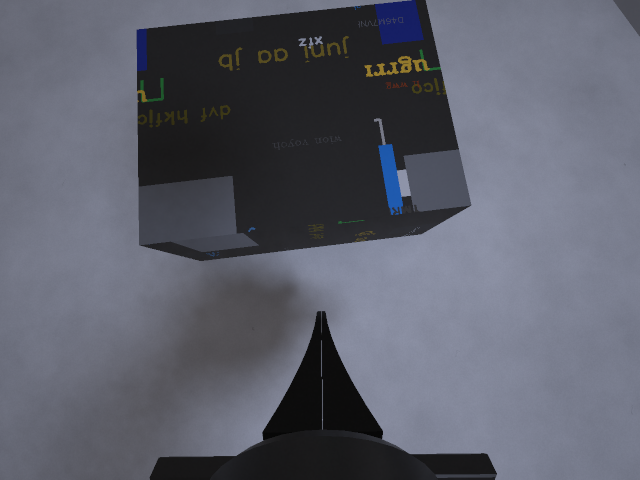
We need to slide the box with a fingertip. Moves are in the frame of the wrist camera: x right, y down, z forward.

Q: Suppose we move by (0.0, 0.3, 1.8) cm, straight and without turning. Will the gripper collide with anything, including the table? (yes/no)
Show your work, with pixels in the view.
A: Path of the gripper's tip: (321, 315) to (321, 312)
Height above the table: 4.2 cm to 2.3 cm
Nothing is in the way.
Answer: no

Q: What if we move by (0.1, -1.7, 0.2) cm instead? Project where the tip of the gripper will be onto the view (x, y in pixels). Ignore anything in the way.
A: (322, 281)

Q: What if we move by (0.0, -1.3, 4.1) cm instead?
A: (320, 279)
